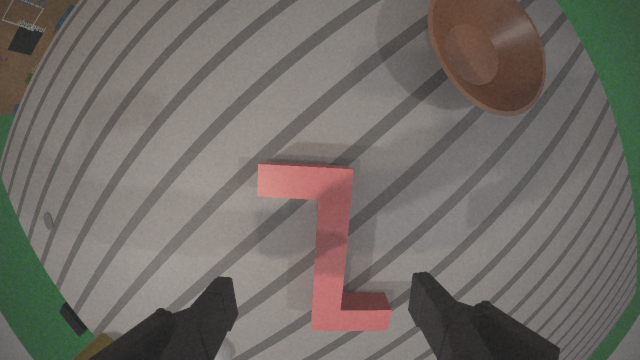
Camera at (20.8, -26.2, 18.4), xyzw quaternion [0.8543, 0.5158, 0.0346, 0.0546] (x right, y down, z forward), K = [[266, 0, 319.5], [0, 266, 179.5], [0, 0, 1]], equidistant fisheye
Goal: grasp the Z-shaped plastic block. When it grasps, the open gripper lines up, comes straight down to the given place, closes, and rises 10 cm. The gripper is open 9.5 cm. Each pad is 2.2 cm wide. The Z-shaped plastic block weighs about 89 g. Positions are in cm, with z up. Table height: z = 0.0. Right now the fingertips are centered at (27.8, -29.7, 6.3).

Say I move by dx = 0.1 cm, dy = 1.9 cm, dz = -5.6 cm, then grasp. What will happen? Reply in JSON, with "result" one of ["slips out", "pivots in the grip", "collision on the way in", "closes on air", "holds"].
{"result": "holds"}

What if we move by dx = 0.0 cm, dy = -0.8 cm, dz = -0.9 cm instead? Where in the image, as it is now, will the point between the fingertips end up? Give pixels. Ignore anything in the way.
(310, 295)

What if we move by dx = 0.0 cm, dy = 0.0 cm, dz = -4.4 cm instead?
(322, 263)
